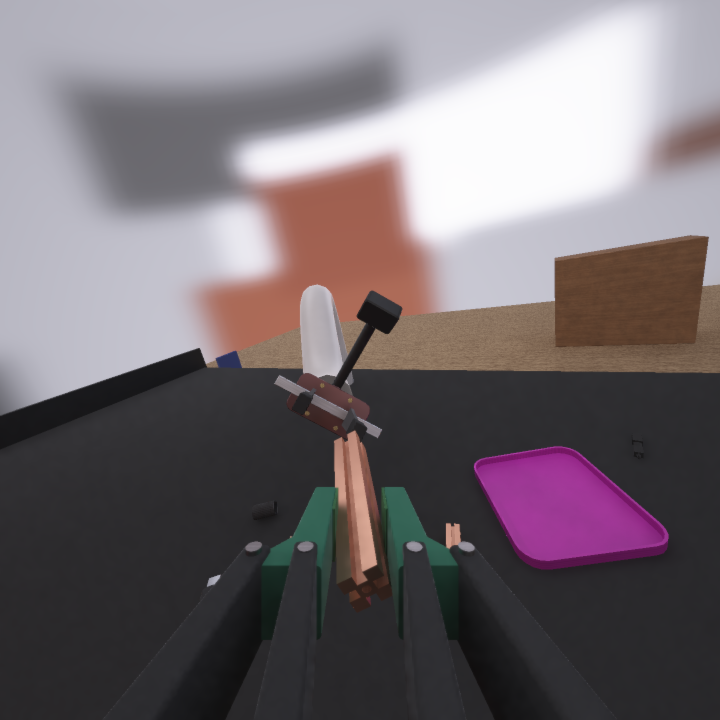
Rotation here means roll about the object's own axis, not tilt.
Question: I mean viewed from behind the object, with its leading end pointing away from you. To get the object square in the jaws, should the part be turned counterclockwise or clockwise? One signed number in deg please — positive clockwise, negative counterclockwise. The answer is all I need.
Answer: 27
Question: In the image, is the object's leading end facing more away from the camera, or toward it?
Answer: Away
